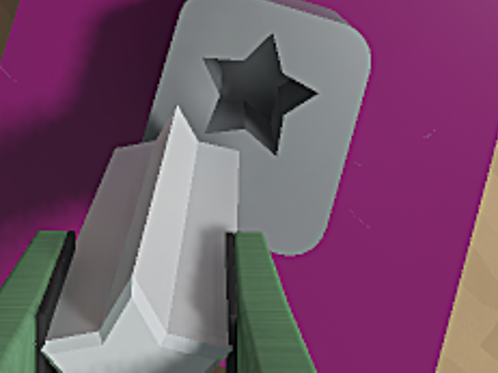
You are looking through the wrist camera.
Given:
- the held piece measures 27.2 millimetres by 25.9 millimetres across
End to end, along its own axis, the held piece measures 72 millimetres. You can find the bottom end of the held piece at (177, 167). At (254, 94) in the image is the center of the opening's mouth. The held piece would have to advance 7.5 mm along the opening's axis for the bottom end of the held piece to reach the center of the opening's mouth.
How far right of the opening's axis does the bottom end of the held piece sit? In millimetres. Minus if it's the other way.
-17
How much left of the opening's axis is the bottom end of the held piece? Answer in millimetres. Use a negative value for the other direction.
17
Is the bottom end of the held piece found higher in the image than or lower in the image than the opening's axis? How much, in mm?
Lower, 14 mm
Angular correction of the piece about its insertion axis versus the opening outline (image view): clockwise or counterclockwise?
clockwise
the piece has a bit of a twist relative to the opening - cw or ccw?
ccw
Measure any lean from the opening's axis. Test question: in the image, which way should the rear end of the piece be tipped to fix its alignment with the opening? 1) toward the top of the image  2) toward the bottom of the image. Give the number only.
1
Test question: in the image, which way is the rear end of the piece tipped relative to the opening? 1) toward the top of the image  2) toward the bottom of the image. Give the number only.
2
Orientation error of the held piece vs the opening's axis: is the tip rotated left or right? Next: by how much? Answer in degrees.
Right, 1°
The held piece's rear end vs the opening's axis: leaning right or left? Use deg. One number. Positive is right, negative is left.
-1
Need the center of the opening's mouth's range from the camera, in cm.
19.9 cm
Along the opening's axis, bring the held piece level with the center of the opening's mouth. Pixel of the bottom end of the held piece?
(179, 157)
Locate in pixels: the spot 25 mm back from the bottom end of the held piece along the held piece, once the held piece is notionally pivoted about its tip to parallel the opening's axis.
(168, 206)
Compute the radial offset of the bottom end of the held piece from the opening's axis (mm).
22 mm
